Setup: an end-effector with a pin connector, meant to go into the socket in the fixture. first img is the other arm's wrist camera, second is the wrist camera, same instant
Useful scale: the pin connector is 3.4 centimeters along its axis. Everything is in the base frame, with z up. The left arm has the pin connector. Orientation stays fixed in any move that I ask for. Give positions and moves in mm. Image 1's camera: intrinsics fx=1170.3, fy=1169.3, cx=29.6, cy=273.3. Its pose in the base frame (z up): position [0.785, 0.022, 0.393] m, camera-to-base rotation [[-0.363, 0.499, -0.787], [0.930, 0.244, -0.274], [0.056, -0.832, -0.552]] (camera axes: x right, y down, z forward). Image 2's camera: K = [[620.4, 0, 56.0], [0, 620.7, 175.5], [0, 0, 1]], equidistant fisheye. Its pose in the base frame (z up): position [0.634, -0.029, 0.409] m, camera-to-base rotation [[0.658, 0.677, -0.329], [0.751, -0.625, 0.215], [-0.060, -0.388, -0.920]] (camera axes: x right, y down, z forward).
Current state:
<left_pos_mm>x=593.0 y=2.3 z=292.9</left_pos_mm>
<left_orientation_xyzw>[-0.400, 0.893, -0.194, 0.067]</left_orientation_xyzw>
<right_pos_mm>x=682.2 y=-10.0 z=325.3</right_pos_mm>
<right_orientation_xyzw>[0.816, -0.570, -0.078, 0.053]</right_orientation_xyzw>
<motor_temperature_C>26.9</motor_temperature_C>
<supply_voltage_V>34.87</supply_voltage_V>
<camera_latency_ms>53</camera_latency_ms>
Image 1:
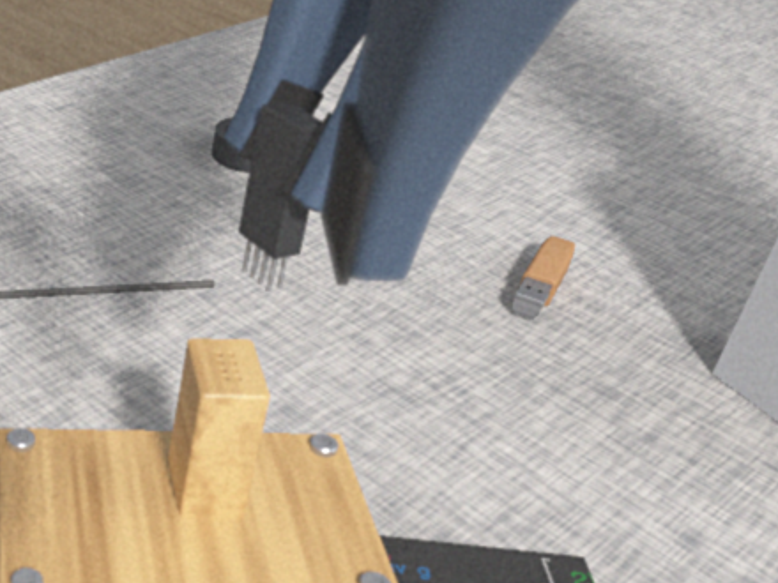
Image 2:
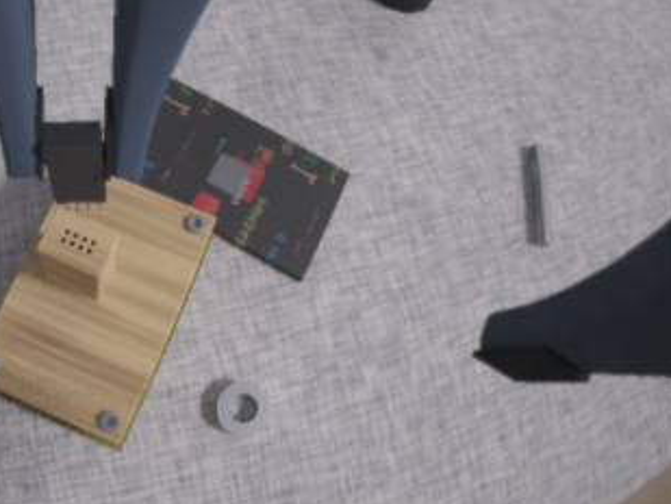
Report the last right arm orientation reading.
[0.816, -0.570, -0.078, 0.053]
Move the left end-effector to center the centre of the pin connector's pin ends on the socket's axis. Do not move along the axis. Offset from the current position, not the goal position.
x=0.6 y=-3.1 z=0.0
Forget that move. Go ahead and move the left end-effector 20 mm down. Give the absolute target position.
x=593.0 y=2.3 z=272.9
